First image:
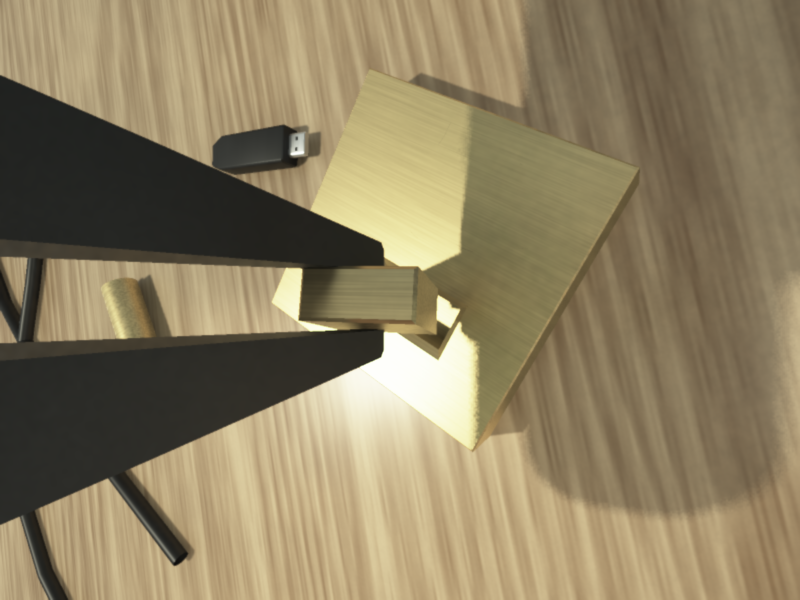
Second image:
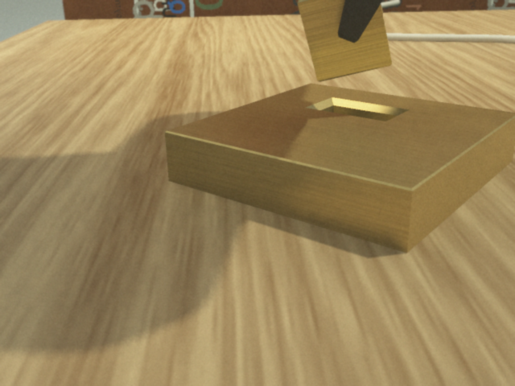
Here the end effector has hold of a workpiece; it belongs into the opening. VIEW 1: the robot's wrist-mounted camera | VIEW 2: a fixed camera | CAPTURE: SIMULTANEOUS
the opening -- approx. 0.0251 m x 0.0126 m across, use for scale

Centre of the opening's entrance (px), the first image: (408, 306)
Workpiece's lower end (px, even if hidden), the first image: (390, 310)
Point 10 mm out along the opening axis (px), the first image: (391, 306)
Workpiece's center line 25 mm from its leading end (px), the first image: (357, 294)
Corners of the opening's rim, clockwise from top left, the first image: (383, 264), (457, 308), (435, 350), (364, 303)
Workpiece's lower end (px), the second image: (354, 68)
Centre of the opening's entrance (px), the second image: (356, 108)
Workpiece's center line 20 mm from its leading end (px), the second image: (340, 7)
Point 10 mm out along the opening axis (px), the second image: (358, 77)
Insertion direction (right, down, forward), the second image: [0.02, 0.92, 0.38]
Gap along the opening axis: 0.0127 m
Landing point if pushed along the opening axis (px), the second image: (352, 107)
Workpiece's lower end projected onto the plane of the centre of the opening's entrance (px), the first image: (413, 309)
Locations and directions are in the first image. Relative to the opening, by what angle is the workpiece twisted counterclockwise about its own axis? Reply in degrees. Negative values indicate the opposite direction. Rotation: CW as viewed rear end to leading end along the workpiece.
29.1
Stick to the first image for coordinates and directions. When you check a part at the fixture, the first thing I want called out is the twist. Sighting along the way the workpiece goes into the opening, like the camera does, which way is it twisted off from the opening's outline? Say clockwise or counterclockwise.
counterclockwise
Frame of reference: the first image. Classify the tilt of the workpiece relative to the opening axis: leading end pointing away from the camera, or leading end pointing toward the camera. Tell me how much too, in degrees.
Away, 14.7°
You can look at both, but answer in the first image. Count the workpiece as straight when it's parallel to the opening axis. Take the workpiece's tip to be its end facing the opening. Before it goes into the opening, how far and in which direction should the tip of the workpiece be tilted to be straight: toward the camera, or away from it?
14.7° toward the camera
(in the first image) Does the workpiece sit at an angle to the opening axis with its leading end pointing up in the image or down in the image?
Down
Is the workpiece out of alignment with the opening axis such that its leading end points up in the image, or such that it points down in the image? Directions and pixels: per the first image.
Down
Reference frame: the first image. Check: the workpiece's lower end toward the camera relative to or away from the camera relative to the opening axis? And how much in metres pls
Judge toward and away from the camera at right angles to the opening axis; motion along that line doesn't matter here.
Toward, 0.0012 m
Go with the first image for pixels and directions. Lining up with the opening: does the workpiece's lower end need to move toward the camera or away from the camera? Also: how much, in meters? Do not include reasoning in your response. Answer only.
Away, 0.0012 m
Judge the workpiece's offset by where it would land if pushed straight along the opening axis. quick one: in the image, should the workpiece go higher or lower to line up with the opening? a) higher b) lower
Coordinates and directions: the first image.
a
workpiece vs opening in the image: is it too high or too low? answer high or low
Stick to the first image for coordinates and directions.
low
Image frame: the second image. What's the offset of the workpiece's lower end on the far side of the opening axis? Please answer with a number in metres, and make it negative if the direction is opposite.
0.0010
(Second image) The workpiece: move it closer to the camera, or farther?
Closer
